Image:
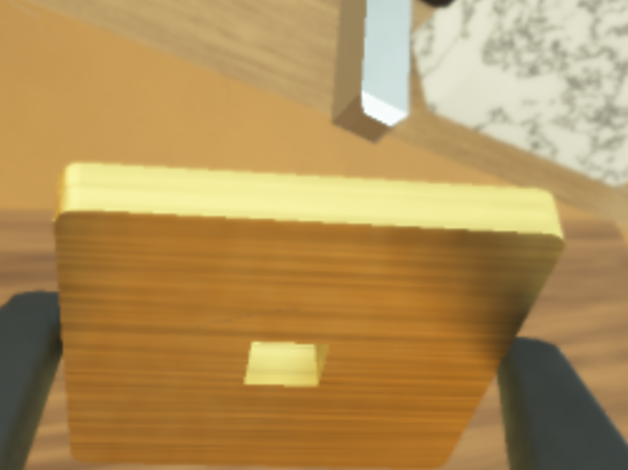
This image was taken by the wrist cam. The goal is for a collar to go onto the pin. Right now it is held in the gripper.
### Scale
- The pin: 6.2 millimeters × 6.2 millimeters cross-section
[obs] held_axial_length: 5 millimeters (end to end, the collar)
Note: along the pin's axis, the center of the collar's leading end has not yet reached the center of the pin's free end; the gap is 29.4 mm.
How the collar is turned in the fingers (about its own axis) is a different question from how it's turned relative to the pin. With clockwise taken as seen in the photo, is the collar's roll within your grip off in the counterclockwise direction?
No
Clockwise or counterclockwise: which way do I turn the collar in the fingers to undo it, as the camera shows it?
counterclockwise
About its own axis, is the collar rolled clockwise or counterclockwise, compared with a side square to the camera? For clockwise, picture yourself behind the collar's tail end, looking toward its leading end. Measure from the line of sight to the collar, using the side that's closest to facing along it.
clockwise
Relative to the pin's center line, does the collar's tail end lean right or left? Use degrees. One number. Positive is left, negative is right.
-7
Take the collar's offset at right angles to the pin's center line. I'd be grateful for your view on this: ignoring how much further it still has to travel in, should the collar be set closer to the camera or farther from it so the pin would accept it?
farther
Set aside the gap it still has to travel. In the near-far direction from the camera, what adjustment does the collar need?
Move it farther from the camera.
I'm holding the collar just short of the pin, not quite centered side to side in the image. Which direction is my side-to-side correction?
Rightward.
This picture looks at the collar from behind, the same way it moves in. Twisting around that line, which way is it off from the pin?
Counterclockwise.
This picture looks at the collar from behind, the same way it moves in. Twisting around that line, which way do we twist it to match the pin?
Clockwise.
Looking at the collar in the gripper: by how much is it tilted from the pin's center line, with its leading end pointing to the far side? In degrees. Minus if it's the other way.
3
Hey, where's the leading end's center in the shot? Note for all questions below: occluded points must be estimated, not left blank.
(283, 320)
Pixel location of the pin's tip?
(368, 128)
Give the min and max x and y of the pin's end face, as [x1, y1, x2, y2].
[346, 112, 390, 142]
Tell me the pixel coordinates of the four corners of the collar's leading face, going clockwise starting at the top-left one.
(57, 158), (560, 187), (436, 430), (74, 421)
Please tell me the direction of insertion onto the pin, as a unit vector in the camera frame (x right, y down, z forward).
[0.08, -0.85, 0.52]
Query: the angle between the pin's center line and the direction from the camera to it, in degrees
47
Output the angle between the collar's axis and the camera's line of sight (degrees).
55
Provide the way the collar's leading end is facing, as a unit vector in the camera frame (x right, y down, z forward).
[-0.04, -0.82, 0.56]
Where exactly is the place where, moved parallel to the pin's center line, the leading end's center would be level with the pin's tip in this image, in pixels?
(305, 92)
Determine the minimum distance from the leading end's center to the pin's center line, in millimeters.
9
